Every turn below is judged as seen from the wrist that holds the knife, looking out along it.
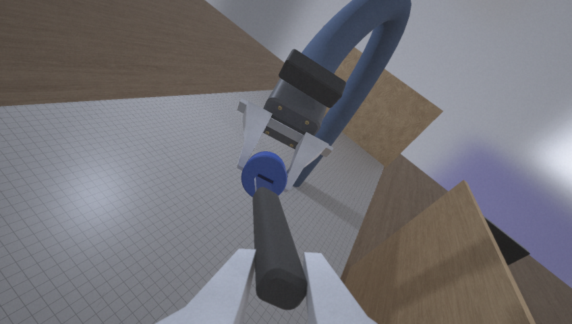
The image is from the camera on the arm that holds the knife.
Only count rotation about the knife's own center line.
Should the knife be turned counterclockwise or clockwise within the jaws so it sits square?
Counterclockwise
